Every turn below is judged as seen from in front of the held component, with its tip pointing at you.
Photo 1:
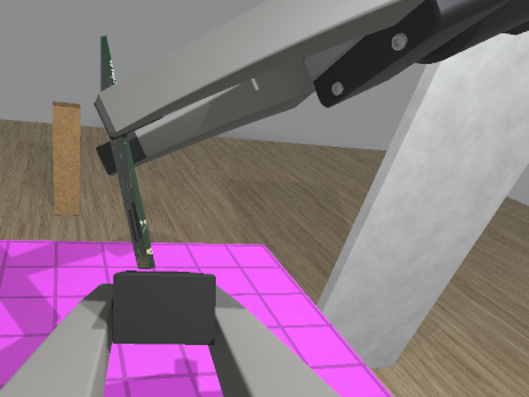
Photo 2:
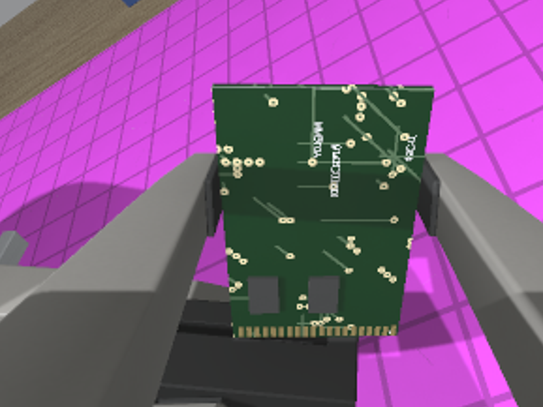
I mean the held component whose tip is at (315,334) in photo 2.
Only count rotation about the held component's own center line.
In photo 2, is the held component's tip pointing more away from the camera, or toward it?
away
